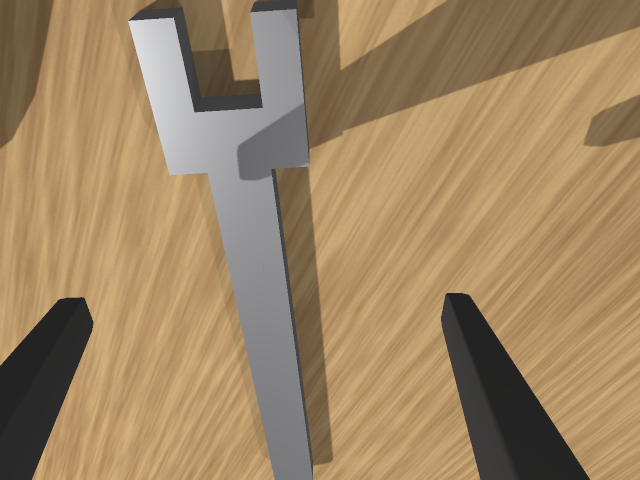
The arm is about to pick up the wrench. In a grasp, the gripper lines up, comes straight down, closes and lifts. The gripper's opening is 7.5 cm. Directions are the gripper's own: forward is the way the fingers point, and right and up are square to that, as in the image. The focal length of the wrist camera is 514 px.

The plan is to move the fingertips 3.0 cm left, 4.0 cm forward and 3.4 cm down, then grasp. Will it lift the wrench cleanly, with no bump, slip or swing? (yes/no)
yes
